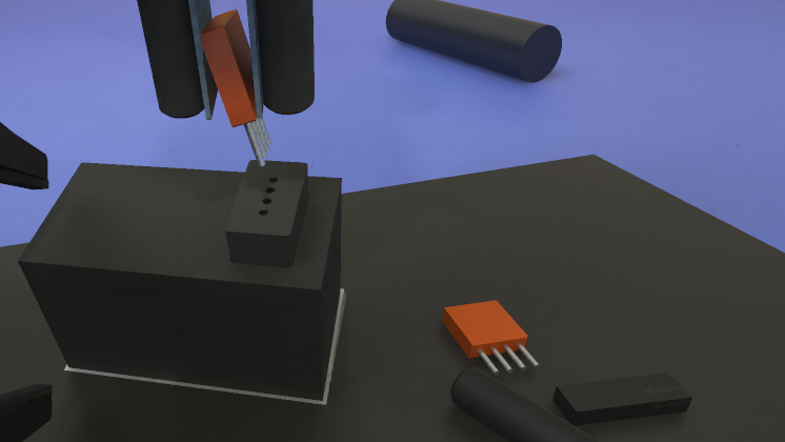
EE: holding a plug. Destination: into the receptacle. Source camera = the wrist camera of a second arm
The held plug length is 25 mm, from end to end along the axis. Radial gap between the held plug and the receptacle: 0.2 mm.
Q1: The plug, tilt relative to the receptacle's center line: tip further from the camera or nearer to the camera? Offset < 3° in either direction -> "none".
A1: nearer

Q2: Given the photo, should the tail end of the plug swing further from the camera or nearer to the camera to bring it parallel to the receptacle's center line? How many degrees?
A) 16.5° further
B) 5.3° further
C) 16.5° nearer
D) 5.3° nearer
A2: C

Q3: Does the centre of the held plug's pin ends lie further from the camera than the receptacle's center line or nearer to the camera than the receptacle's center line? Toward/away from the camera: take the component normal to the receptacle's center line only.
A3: nearer

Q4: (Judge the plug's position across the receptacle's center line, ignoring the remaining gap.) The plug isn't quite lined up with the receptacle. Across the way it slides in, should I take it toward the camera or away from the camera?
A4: away

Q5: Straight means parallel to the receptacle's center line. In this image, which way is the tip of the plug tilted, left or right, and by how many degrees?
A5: Right, 13.7 degrees

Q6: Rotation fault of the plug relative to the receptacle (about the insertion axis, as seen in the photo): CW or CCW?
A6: CCW

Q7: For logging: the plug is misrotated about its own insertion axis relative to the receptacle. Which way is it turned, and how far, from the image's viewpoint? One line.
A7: counterclockwise 8.0 degrees
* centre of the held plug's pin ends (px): (265, 154)
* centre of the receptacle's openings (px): (268, 195)
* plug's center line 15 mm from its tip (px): (238, 77)
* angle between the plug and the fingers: 20.7°
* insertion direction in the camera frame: [0.09, 0.71, 0.70]
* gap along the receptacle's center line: 12.4 mm
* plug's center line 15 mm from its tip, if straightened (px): (258, 82)
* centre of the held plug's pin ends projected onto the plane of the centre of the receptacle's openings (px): (269, 204)
